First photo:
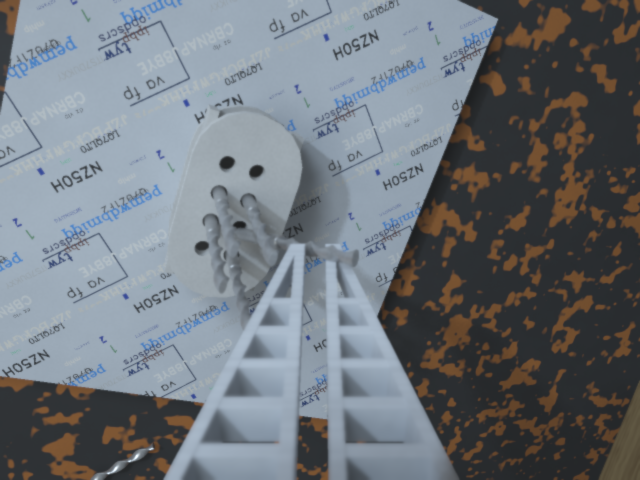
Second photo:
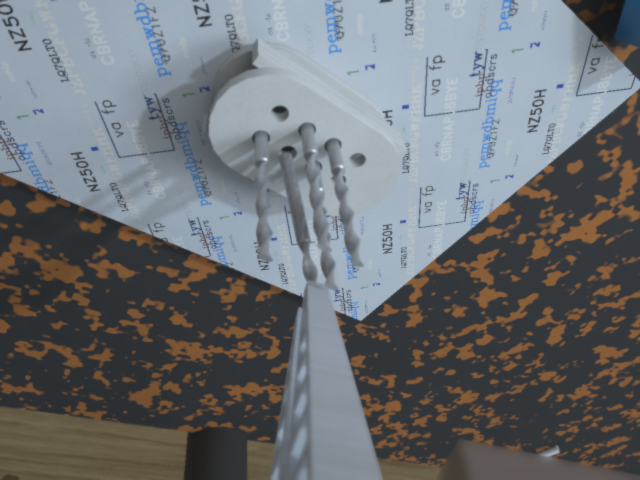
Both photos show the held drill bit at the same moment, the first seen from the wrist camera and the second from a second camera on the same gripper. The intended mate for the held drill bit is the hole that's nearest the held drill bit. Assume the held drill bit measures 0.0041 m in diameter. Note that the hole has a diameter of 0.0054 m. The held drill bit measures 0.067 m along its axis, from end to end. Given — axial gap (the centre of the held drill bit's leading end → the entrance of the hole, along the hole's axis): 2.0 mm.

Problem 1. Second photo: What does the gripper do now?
Swing the held drill bit's tail end 6° left and 21° closer to the camera, pivoting on its leading end. Move the held drill bit 1 mm right and 1 mm farther from the camera. Then push it straight in.
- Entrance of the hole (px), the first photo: (239, 228)
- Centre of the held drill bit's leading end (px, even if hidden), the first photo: (239, 233)
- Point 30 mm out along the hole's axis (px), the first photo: (251, 262)
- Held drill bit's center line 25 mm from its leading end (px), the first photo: (273, 240)
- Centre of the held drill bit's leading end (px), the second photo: (285, 155)
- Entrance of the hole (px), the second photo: (288, 153)
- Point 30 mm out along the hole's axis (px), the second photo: (294, 217)
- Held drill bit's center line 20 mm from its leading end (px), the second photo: (297, 212)
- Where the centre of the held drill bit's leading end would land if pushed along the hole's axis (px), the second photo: (284, 151)
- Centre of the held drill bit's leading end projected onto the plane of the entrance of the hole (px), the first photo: (239, 231)
